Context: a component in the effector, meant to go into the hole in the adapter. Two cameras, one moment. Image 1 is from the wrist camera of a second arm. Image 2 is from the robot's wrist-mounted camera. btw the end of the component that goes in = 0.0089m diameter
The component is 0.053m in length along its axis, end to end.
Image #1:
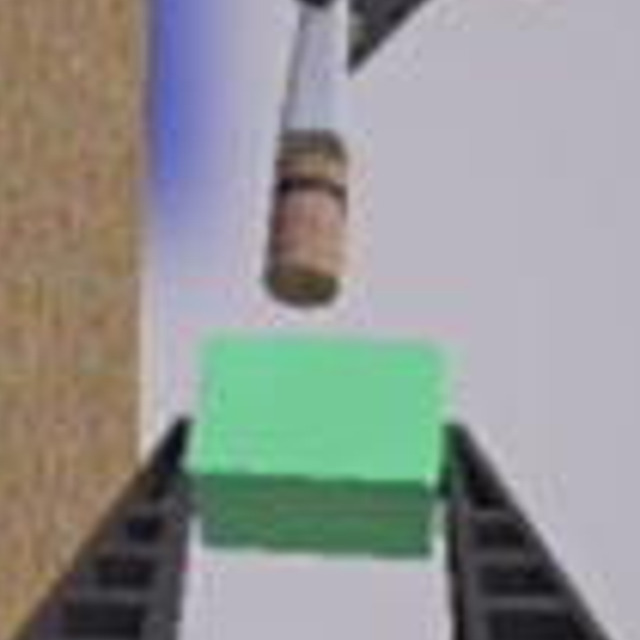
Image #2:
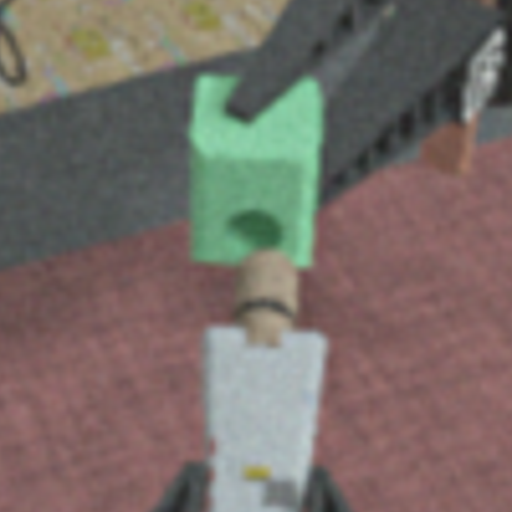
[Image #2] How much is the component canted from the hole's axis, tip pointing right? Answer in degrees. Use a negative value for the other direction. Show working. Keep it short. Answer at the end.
Tip at (266, 270)
30 mm back along its center line: (259, 427)
If it were straight, that would be at (259, 427)
The difference has a component of 0.0 px left
At about 7.55 px/mm, that's 0.0 / 7.55 = 0.0 mm
Its tail end leans asin(0.0 / 30) = 0° that way
Answer: 0
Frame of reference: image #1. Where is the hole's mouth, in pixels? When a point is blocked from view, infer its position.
(289, 368)
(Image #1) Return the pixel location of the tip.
(301, 287)
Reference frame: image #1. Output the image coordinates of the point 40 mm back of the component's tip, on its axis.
(325, 28)
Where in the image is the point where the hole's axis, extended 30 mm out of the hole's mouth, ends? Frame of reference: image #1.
(309, 155)
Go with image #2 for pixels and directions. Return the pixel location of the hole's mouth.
(253, 232)
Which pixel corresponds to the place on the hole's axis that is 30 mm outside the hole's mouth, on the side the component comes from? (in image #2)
(244, 378)
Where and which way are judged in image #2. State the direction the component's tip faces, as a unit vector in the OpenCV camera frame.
[0.07, -0.76, 0.64]
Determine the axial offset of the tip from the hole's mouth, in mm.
9.1 mm
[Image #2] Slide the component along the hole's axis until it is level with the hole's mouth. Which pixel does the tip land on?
(268, 229)
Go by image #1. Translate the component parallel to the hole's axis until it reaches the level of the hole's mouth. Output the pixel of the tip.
(295, 357)
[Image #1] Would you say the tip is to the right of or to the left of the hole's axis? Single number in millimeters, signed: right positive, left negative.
0.5
